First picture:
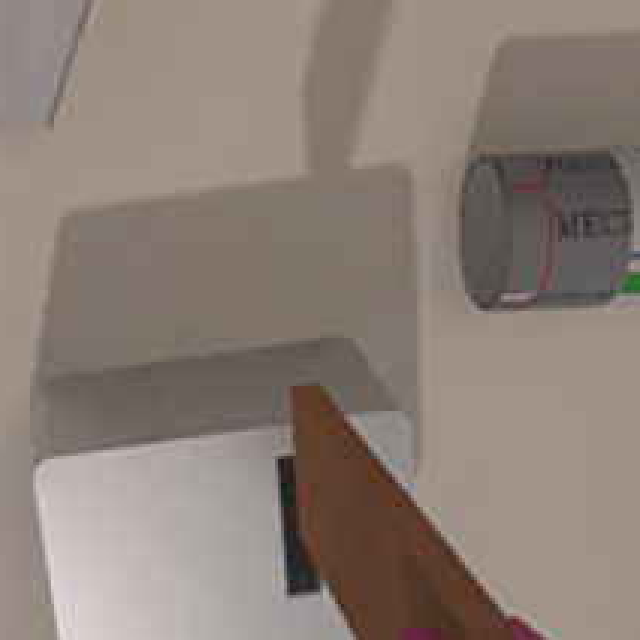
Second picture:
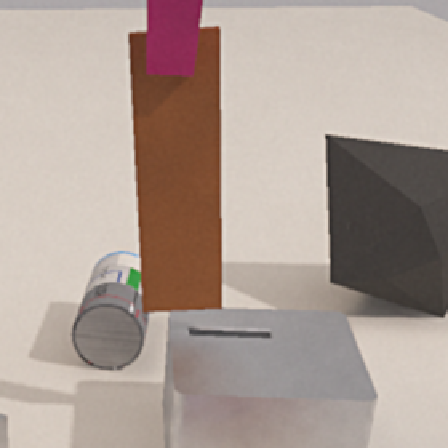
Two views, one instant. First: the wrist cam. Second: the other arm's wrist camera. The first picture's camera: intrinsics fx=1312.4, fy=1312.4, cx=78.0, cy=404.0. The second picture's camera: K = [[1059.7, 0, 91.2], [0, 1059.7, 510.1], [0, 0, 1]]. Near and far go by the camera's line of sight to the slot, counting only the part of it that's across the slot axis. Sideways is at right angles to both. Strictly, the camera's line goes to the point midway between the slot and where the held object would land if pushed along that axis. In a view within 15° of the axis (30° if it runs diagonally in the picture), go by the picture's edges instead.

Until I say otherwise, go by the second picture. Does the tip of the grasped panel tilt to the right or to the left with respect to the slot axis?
right
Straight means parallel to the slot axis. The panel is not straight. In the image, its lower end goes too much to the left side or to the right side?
right
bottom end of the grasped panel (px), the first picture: (308, 460)
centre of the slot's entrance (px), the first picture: (299, 526)
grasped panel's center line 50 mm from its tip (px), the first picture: (401, 604)
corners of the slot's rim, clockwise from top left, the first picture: (277, 458), (311, 454), (320, 591), (288, 596)
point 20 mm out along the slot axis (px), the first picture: (327, 590)
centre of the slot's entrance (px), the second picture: (229, 332)
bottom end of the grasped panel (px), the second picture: (182, 308)
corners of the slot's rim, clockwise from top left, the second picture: (188, 327), (269, 330), (271, 337), (189, 334)
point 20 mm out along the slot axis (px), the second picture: (236, 271)
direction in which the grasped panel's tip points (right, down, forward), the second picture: [0.08, 0.83, 0.55]
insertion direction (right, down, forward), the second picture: [-0.02, 0.82, 0.57]
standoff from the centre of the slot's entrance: 7.1 mm
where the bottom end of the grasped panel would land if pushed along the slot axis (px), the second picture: (180, 329)
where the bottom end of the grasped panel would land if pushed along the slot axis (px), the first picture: (299, 441)
